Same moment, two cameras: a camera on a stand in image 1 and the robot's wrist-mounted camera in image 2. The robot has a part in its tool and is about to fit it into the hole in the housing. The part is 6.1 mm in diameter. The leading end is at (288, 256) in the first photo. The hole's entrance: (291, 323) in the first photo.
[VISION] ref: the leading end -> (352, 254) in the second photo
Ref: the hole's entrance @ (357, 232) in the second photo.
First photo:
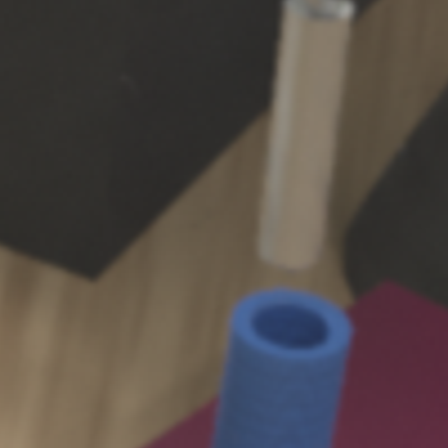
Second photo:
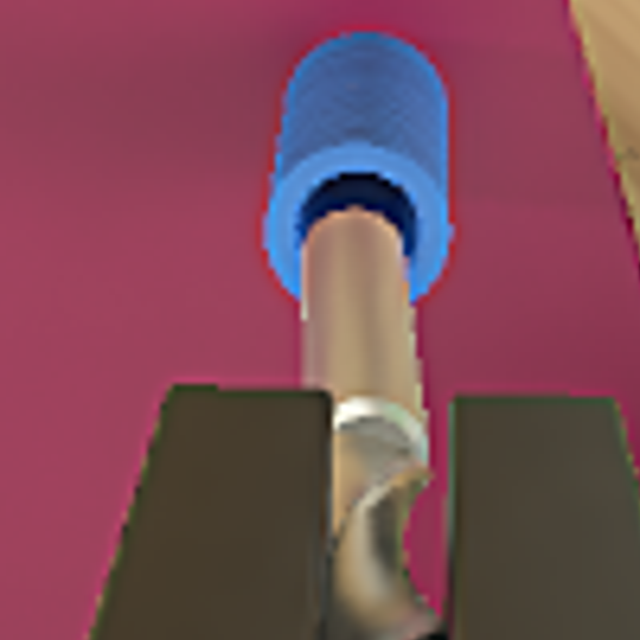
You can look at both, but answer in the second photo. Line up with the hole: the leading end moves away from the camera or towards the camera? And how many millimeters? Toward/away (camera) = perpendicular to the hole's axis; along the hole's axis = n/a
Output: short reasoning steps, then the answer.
The second photo: leading end at (352, 254), hole at (357, 232)
The first photo: leading end at (288, 256), hole at (291, 323)
Let g be the gap along the axis, d the offset away from the second photo's camera, and s the offset to the right in the second photo
s ≈ -0.2 mm
In the second photo it looks 1.3 mm out along the axis: 0.35 g + 0.94 d = 1.3
In the first photo it looks 6.2 mm out along the axis: 0.82 g + 0.36 d + 0.44 s = 6.2
Solving: g = 8.4 mm, d = -1.8 mm
Answer: Away, 1.8 mm
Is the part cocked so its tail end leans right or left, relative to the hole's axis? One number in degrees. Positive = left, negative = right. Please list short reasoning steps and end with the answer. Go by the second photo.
Leading end at (352, 254)
30 mm back along its center line: (369, 483)
If it were straight, that would be at (336, 483)
The difference has a component of 33.4 px right
At about 20.92 px/mm, that's 33.4 / 20.92 = 1.6 mm
Its tail end leans asin(1.6 / 30) = 3° that way, so its leading end points left
Answer: -3
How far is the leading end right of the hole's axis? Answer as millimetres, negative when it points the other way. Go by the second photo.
-0.2
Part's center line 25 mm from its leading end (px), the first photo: (316, 24)
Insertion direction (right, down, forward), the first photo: [-0.04, 0.81, 0.58]
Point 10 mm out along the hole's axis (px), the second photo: (353, 294)
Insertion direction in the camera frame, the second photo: [0.02, -0.21, 0.98]
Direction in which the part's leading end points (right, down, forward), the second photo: [-0.04, -0.21, 0.98]
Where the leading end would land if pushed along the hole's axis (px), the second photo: (356, 204)
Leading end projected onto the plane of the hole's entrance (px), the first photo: (276, 329)
